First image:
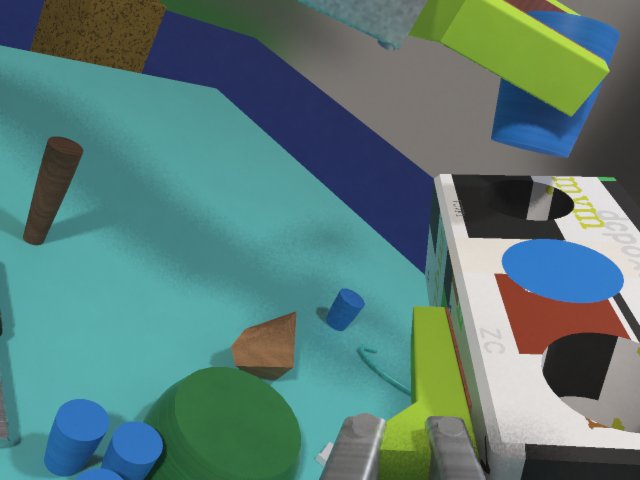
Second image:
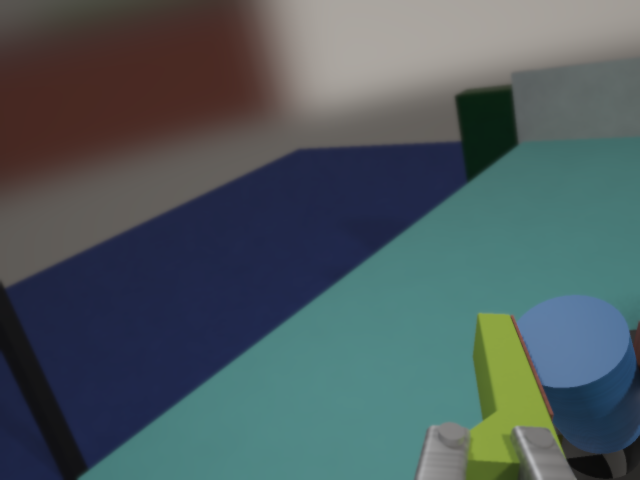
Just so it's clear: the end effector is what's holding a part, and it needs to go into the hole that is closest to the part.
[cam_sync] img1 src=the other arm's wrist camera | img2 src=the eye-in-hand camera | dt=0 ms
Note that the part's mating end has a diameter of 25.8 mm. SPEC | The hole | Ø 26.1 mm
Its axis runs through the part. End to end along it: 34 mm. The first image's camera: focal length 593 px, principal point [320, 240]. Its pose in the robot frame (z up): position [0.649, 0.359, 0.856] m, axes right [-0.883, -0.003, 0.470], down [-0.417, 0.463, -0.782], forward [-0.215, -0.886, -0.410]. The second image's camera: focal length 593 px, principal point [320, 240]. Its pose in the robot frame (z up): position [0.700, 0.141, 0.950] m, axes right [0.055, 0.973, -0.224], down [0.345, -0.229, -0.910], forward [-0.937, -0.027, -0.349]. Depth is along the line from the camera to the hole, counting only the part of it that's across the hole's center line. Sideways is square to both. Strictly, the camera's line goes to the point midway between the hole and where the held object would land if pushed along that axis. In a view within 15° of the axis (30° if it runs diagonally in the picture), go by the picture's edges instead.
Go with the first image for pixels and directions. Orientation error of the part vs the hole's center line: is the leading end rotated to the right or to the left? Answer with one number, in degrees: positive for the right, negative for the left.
-7.0

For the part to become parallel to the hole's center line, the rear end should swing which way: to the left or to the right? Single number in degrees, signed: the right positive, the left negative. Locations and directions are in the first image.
-7.0
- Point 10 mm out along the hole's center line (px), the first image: [532, 167]
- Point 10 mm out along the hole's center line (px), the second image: [602, 417]
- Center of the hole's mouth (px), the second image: [594, 432]
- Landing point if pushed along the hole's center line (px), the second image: [587, 437]
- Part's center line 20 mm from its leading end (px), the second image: [580, 372]

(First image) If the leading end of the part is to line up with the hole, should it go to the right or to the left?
Right
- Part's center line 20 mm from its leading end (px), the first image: [550, 77]
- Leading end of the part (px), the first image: [528, 148]

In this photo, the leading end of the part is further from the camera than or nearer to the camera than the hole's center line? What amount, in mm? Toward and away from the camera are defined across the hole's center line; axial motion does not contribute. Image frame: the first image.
Further, 2.1 mm

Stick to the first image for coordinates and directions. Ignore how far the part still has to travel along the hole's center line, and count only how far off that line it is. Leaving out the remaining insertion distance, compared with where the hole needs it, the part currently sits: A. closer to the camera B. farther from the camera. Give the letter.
B
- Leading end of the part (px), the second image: [599, 416]
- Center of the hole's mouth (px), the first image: [526, 198]
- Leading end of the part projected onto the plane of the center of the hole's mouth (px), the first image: [520, 194]
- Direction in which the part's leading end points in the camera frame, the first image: [-0.25, 0.95, 0.17]

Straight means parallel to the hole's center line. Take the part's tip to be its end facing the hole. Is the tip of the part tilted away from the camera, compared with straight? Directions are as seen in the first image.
No

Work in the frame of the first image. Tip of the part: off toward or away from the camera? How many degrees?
Toward, 24.6°
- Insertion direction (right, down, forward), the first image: [0.01, 0.86, 0.51]
